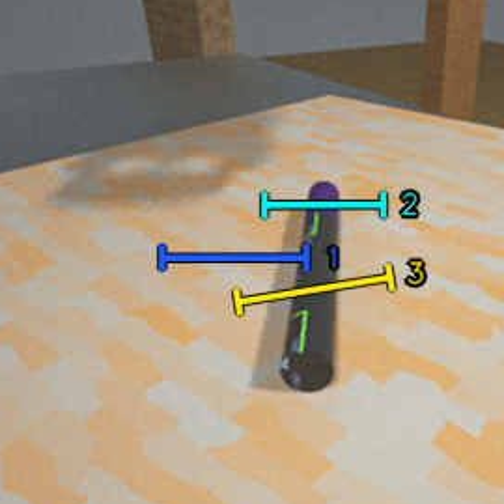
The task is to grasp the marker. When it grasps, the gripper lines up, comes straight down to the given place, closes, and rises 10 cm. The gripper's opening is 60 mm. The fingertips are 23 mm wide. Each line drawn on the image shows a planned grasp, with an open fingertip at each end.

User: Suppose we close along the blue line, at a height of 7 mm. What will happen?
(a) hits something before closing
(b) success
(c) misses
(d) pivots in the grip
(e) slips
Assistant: a
